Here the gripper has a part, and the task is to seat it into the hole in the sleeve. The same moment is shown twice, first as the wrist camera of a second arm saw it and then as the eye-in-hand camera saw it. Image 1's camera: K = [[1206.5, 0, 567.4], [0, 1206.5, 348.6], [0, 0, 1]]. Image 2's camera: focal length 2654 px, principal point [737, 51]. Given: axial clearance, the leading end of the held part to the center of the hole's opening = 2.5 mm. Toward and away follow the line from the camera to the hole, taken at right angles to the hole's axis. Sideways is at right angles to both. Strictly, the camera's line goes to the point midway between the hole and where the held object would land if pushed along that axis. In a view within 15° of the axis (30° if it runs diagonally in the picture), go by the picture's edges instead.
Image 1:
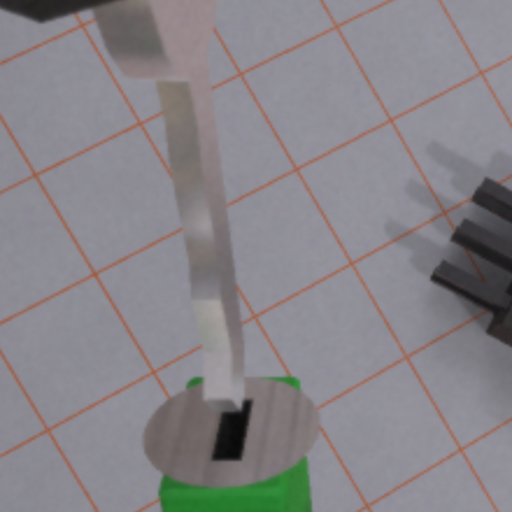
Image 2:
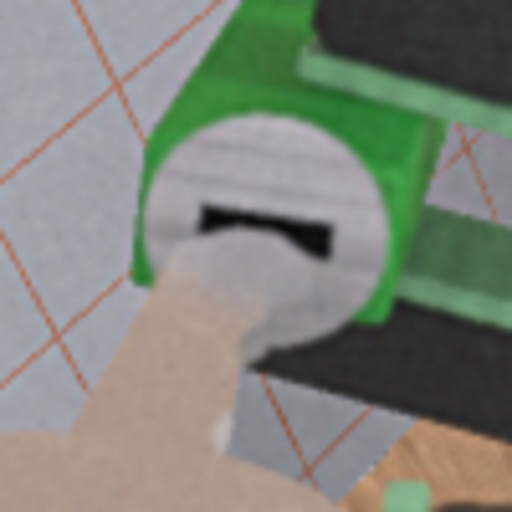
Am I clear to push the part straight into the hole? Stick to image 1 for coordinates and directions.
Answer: Yes. It's lined up and straight, so guide it straight in.
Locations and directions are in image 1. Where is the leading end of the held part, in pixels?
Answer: [229, 402]
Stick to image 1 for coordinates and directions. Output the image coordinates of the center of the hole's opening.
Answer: [233, 429]
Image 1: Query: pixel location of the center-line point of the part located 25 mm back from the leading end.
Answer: [183, 85]
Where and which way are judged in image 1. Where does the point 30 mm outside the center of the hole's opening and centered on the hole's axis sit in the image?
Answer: [179, 47]
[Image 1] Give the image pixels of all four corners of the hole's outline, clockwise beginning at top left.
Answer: [224, 399], [253, 399], [241, 460], [210, 461]
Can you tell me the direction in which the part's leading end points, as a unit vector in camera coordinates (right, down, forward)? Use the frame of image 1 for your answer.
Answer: [-0.05, 0.81, 0.58]
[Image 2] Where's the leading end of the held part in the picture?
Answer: [255, 248]
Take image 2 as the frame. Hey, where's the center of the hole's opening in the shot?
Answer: [265, 232]
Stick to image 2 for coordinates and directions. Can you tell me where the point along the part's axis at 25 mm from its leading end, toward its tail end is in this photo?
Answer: [152, 455]
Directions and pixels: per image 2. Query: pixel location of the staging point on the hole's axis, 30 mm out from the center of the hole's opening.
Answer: [144, 478]
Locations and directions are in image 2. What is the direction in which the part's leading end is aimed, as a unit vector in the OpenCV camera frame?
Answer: [0.00, -0.28, 0.96]
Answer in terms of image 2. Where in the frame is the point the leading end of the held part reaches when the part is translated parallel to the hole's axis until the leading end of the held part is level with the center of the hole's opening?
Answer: [263, 232]
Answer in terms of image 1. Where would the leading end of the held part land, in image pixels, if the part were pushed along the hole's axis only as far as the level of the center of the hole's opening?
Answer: [232, 428]
